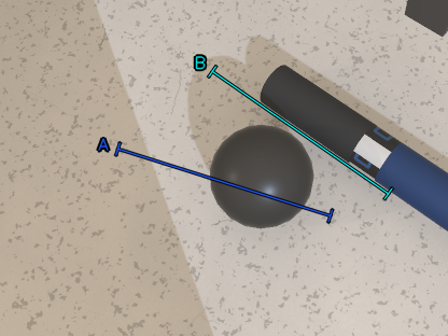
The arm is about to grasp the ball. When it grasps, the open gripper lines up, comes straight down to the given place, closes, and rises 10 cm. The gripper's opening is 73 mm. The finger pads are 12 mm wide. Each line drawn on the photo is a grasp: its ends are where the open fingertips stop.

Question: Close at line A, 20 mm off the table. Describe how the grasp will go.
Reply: It's held firmly, and lifts cleanly.
